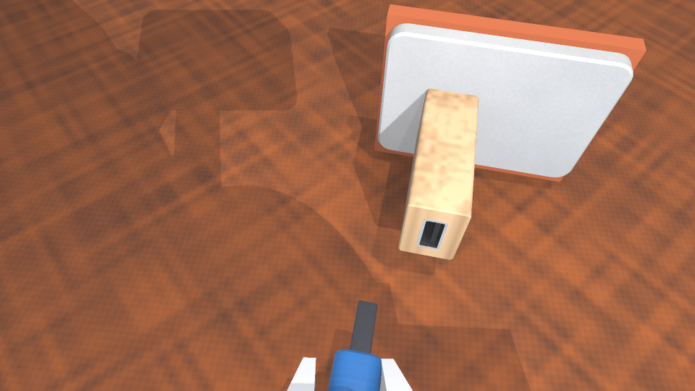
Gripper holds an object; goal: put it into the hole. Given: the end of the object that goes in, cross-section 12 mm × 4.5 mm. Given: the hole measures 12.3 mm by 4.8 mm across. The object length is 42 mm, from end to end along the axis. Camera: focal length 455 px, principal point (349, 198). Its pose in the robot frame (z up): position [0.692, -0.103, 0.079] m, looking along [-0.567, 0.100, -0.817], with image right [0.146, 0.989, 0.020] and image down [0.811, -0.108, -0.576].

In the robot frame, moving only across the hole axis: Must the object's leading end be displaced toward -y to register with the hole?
no
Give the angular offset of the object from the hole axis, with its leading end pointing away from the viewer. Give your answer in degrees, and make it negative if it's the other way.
2
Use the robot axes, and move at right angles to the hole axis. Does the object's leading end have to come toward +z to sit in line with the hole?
yes
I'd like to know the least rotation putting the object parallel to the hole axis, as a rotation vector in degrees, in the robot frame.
[1, 2, -2]
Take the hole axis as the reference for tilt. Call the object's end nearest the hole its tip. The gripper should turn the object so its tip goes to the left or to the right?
So the tip goes to the right.
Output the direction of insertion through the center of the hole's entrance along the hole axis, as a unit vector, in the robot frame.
[-0.94, 0.35, 0.00]
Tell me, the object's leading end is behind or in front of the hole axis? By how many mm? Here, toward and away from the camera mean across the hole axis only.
behind, 1.7 mm
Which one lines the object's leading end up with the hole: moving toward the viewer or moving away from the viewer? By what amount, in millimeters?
toward, 1.7 mm
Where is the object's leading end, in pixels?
(365, 311)
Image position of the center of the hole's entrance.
(431, 234)
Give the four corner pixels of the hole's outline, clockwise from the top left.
(426, 220), (445, 224), (436, 248), (419, 244)
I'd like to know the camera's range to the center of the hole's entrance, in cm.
12.0 cm
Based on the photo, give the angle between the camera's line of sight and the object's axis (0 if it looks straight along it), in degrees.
67°
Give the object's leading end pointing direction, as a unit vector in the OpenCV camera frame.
[0.17, -0.78, 0.60]
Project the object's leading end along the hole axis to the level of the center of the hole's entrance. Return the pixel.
(382, 230)
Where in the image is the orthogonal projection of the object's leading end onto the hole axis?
(421, 319)
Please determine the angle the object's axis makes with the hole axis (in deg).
3°
